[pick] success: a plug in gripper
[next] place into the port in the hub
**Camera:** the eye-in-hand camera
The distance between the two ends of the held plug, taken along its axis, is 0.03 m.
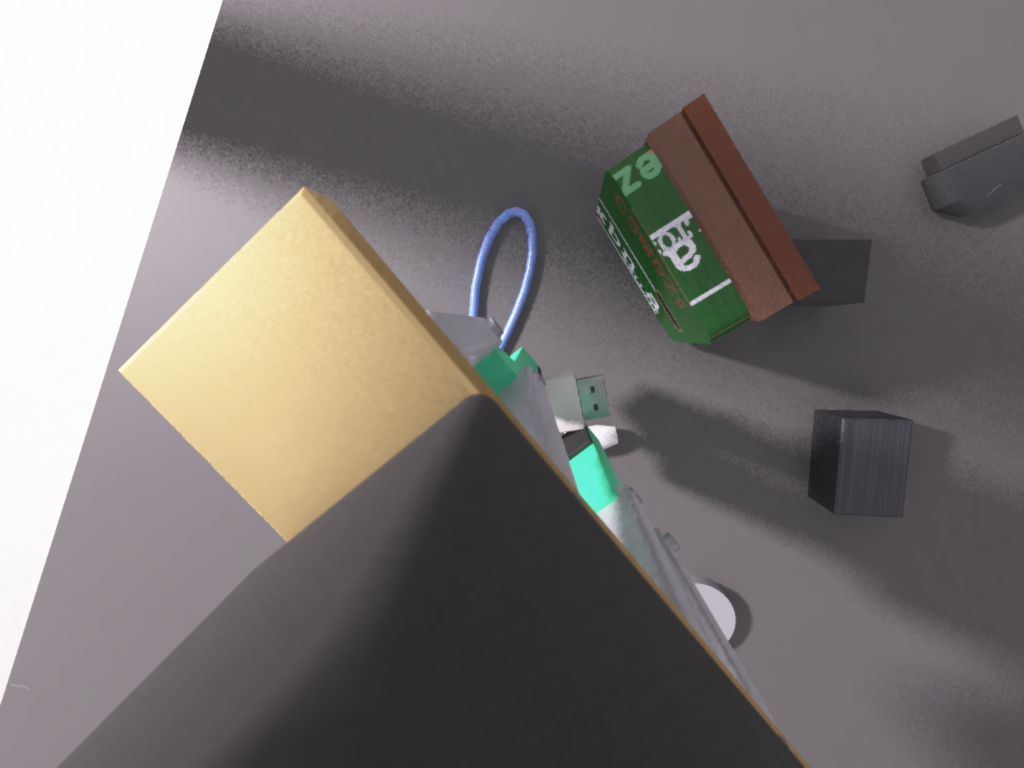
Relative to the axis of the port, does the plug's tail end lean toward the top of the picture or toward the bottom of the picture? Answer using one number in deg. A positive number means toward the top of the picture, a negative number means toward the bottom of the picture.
21
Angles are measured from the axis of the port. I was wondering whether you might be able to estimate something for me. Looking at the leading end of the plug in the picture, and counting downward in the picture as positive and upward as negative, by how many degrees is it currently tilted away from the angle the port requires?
+21°
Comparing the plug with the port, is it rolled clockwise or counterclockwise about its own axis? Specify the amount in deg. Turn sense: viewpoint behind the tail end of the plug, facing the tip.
clockwise, 7°
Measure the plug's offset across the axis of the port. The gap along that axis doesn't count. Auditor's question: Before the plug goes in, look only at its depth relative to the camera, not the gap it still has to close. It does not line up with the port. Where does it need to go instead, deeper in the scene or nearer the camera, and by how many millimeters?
Deeper in the scene, 7 mm
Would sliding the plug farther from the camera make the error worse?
No
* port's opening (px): (668, 311)
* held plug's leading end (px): (606, 394)
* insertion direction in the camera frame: [0.84, -0.52, -0.17]
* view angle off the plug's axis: 89°
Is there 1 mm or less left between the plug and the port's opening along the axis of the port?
no
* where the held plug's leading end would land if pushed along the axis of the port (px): (694, 343)
